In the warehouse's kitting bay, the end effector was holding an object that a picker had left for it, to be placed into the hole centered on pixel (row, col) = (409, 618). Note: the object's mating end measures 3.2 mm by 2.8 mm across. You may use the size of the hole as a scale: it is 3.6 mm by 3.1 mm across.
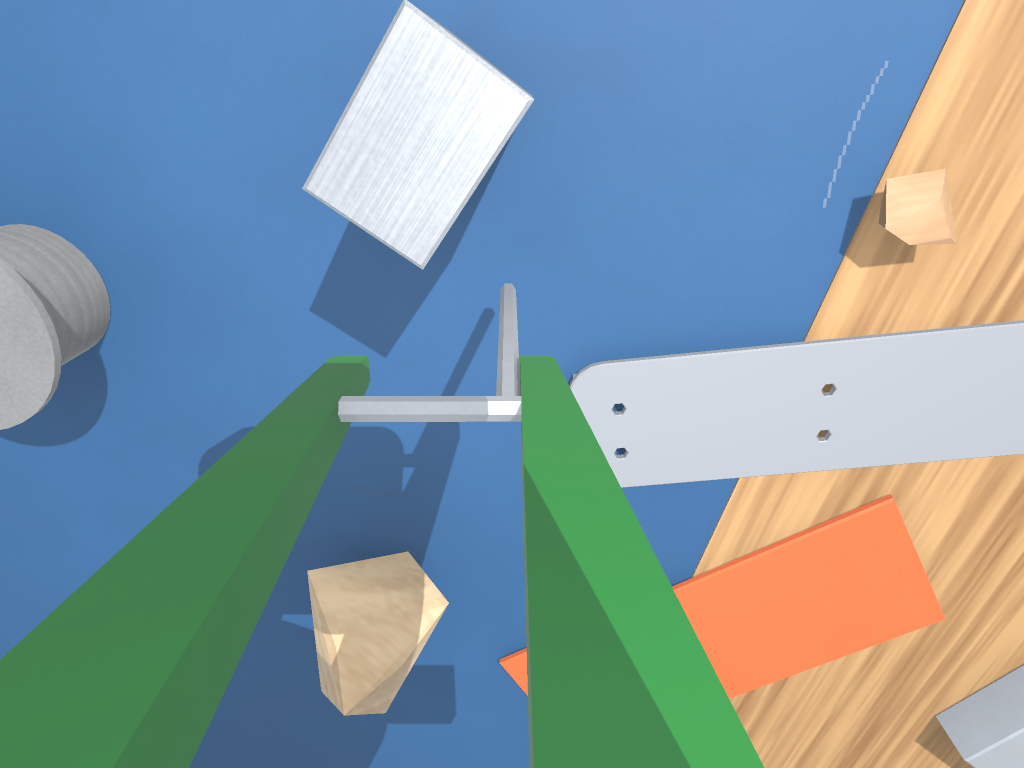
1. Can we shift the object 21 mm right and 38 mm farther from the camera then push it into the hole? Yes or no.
No. Tilt the object's back end 2 degrees left and 2 degrees farther from the camera, pivoting on its tip. Roll it 7 degrees counterclockwise, as seen from its back end. Then make that move, and guide it straight in.
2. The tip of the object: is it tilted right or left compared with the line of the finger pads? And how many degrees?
0 degrees
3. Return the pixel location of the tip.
(508, 289)
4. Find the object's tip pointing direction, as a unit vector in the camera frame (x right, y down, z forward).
[-0.01, -0.39, 0.92]
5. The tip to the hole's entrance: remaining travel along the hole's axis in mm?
11 mm
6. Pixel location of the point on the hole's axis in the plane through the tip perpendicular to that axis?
(624, 430)
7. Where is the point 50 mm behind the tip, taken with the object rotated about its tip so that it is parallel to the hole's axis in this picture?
(498, 392)
